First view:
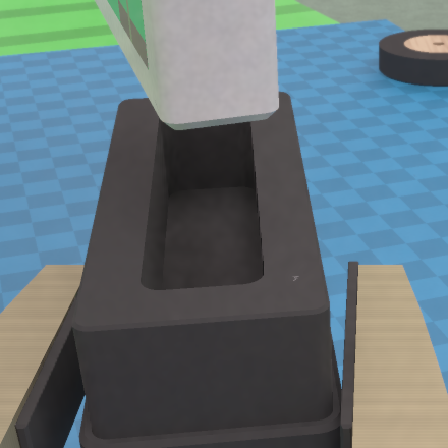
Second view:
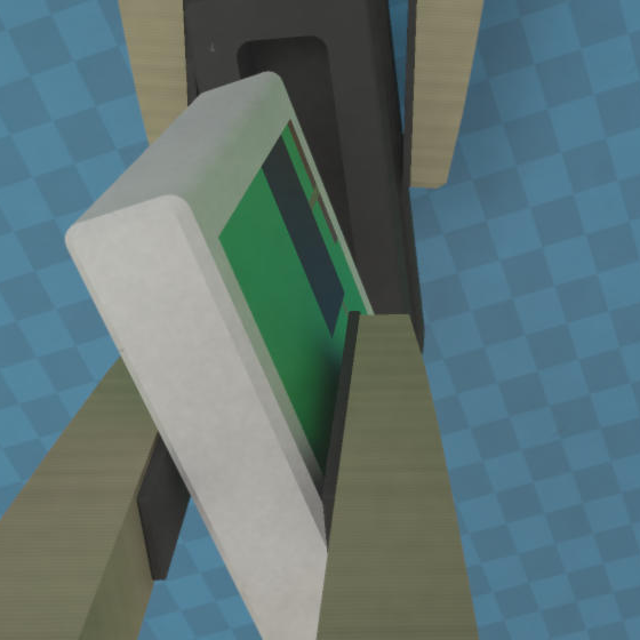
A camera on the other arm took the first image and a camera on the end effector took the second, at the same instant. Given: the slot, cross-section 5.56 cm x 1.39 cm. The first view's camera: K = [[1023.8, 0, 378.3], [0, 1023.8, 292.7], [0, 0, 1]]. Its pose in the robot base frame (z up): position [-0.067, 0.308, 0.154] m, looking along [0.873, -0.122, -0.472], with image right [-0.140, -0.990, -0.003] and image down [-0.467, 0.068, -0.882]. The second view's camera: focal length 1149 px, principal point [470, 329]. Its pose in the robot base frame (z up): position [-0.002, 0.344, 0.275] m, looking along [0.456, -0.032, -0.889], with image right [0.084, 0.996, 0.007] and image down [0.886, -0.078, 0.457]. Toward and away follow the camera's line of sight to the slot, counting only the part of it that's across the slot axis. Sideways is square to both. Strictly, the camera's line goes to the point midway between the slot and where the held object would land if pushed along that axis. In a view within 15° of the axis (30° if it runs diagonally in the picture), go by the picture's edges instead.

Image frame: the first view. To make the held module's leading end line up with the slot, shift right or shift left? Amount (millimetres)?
right, 2 mm

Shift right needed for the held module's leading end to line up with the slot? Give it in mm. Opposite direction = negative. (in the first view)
2

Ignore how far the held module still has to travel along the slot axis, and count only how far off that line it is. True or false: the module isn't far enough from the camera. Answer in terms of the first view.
False

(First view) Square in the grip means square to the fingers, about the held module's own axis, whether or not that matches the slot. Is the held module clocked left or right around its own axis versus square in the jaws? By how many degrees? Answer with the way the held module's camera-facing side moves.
right, 18°

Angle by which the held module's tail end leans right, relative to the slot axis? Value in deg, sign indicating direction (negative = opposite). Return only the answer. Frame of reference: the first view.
1

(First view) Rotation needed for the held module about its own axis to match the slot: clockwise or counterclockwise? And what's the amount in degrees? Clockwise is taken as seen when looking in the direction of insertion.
clockwise, 13°

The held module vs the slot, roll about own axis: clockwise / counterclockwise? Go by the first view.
counterclockwise

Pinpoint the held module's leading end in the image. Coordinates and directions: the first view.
[173, 52]

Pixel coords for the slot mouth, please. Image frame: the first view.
[204, 182]

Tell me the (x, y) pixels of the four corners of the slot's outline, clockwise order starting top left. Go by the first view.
[159, 111], [249, 106], [265, 282], [139, 291]

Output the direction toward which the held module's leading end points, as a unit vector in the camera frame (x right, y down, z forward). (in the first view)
[-0.01, 0.86, 0.52]

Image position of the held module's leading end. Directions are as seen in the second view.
[307, 255]

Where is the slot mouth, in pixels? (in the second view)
[306, 212]

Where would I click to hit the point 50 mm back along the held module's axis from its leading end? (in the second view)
[244, 420]

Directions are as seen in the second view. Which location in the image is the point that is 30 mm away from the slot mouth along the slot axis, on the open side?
[279, 282]

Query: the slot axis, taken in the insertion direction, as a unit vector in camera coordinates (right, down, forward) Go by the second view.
[-0.01, -0.41, 0.91]

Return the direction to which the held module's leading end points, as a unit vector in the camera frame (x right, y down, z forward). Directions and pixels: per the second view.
[0.01, -0.41, 0.91]

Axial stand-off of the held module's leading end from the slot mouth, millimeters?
18 mm

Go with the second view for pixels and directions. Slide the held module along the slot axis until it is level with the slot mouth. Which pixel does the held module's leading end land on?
[321, 216]

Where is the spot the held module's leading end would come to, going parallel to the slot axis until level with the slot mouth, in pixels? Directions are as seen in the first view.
[186, 181]
